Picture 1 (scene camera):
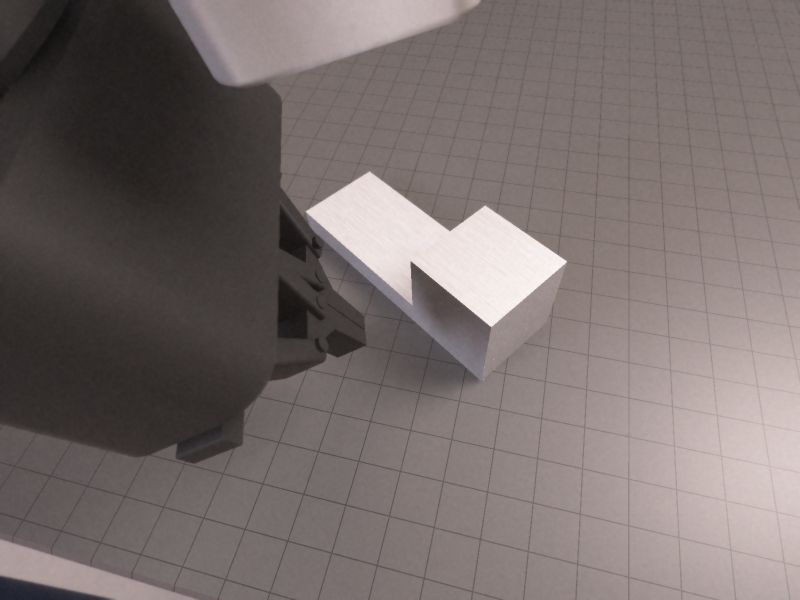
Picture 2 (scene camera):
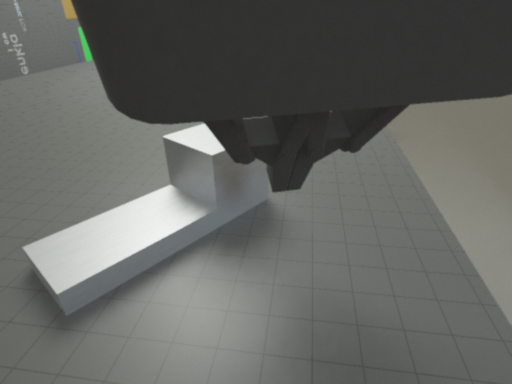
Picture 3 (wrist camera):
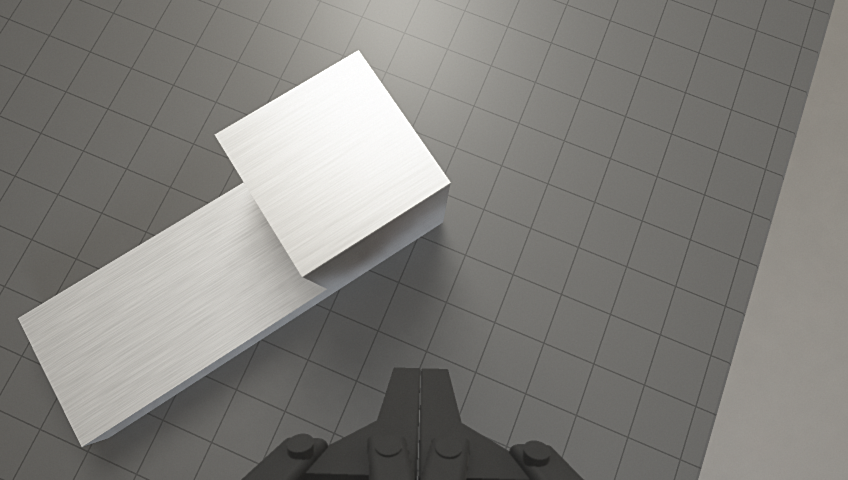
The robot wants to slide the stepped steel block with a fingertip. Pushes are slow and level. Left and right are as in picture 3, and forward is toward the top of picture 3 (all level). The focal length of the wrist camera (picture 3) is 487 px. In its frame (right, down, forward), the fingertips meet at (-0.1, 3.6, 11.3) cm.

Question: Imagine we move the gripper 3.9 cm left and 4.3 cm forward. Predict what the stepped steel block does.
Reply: It slides along with almost no turn.

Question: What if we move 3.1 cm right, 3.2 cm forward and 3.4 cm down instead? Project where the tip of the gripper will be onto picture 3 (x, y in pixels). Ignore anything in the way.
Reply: (520, 272)

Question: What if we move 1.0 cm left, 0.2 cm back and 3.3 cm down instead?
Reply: (386, 386)

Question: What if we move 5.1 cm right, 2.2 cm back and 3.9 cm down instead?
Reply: (590, 454)

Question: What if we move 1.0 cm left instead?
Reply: (375, 392)
